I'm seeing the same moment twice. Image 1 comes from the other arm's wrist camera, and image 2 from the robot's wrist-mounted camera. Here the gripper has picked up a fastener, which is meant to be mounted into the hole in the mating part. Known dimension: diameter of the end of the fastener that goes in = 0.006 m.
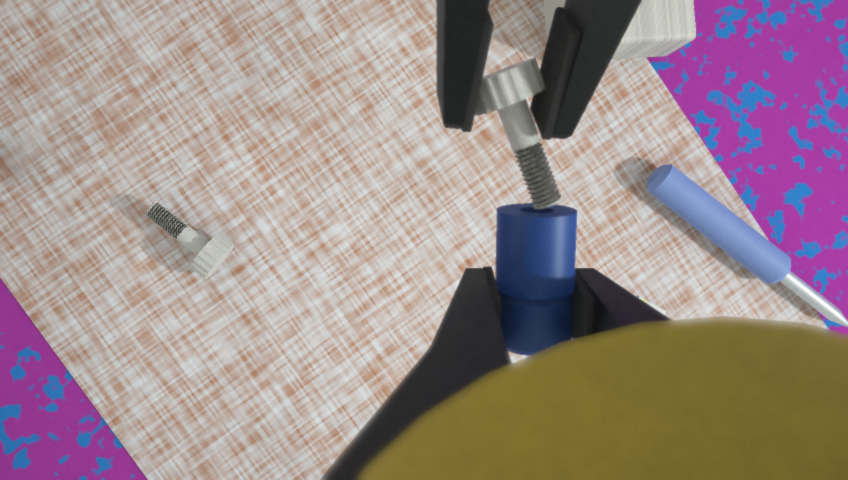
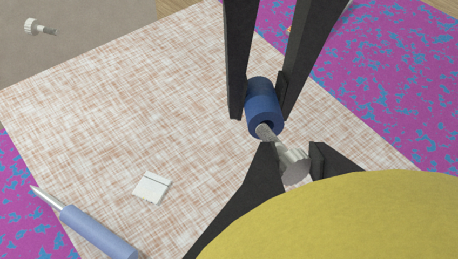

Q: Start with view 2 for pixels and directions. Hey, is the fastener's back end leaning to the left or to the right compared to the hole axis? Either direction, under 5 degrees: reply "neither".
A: right
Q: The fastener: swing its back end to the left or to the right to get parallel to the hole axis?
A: left
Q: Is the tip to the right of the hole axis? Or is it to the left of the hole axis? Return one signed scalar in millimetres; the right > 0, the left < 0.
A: -2.3
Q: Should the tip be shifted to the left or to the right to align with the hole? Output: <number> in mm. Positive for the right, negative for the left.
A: 2.3
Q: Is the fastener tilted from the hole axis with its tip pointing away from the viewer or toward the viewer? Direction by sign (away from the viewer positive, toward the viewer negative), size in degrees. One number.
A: -7
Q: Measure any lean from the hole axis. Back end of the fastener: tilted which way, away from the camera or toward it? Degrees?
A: Away from the camera, 7°
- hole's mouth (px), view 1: (536, 209)
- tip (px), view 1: (548, 203)
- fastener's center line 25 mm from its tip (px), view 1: (503, 83)
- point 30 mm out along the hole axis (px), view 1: (541, 52)
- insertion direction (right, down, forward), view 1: [0.00, 0.98, 0.21]
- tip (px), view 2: (261, 128)
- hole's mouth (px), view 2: (266, 126)
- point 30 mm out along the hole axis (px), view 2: (278, 178)
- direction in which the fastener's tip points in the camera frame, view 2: [-0.45, -0.61, 0.65]
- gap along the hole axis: 1.2 mm
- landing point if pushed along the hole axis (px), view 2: (260, 126)
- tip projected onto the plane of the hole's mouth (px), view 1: (548, 209)
